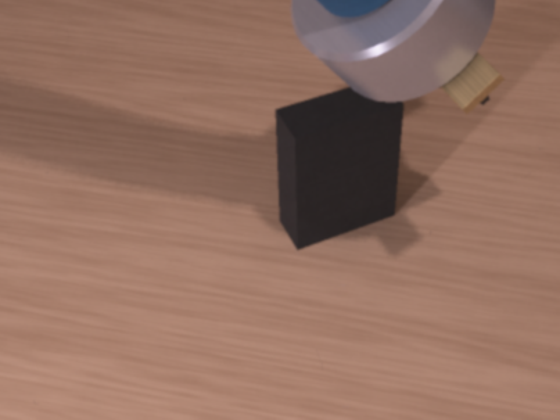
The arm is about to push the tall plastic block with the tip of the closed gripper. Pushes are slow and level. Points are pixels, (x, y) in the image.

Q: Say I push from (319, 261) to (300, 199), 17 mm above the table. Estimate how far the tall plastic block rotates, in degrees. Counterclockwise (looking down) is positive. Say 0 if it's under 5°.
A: -39
